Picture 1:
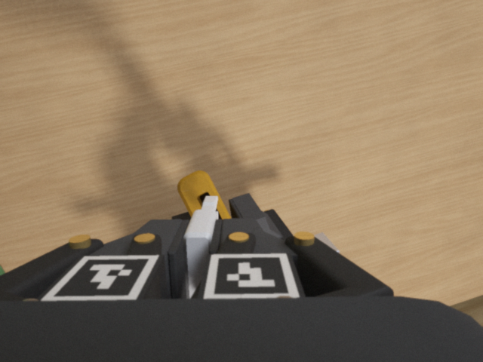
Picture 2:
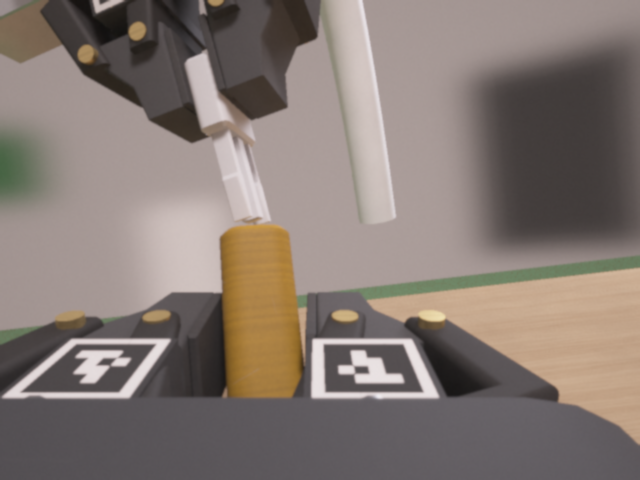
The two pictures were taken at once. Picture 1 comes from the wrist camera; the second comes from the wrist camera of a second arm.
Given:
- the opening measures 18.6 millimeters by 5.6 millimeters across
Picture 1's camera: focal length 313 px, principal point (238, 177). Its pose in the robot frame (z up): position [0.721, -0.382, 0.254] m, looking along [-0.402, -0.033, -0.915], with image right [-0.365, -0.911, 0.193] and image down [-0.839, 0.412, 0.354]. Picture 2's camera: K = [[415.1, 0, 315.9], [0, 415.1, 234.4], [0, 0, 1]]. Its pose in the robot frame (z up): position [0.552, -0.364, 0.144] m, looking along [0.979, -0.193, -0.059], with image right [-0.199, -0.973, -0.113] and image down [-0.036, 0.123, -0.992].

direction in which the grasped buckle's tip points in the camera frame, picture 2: [0.27, 0.96, -0.11]
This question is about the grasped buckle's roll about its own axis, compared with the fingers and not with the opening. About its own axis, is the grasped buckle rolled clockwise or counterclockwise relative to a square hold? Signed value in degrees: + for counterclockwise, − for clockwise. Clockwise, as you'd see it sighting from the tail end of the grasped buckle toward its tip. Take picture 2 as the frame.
0
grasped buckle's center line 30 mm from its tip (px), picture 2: (225, 116)
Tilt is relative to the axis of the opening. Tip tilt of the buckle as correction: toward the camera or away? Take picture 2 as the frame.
As correction, the tip should be tilted 14° toward the camera.
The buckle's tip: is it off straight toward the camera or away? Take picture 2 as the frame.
Away, by 14°.
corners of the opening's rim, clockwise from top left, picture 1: (196, 196), (207, 190), (227, 229), (216, 235)
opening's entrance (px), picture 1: (211, 213)
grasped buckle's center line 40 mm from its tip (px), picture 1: (200, 266)
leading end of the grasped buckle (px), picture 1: (212, 215)
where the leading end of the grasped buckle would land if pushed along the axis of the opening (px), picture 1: (212, 213)
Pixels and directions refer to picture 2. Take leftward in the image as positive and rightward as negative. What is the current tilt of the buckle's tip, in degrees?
-10°
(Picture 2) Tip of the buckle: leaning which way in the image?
Right
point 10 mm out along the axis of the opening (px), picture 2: (252, 221)
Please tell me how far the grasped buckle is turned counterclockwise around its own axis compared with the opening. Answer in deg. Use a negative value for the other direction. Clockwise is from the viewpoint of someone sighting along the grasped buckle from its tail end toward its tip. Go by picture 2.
-26
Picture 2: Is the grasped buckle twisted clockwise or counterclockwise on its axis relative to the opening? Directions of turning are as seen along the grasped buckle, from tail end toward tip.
clockwise
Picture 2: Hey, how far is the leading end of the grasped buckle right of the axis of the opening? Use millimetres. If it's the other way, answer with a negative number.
+0.2
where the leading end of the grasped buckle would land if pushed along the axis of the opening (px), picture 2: (256, 256)
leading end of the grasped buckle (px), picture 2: (253, 221)
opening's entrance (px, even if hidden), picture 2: (255, 256)
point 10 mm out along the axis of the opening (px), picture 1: (211, 214)
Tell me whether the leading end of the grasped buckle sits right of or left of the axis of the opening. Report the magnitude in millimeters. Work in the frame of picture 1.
right, 0.3 mm
